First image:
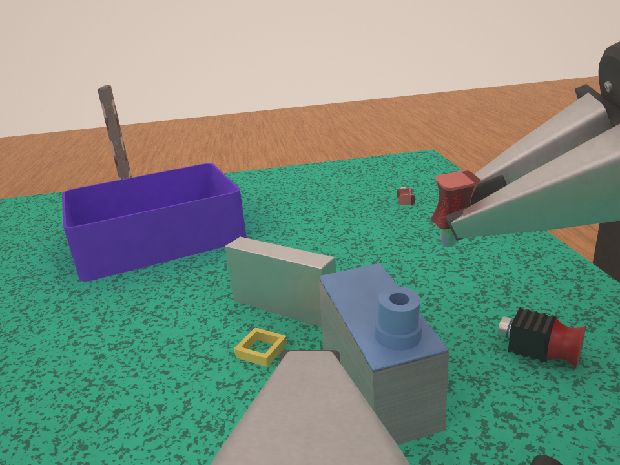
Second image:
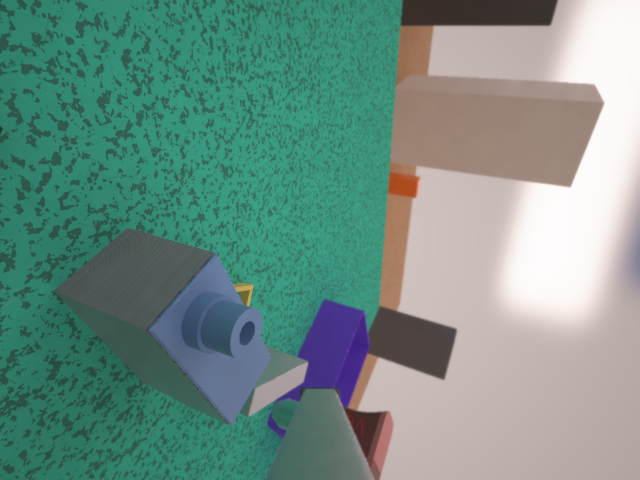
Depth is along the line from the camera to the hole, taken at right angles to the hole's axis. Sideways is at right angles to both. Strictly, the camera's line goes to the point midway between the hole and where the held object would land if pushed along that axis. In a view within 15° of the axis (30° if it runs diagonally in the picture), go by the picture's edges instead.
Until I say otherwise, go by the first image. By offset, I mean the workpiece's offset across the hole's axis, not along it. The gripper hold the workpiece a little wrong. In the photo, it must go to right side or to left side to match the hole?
Left side

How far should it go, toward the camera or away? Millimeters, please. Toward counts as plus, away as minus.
+9.1 mm

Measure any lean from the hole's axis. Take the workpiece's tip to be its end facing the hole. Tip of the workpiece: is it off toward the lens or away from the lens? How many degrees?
Away from the lens, 5°
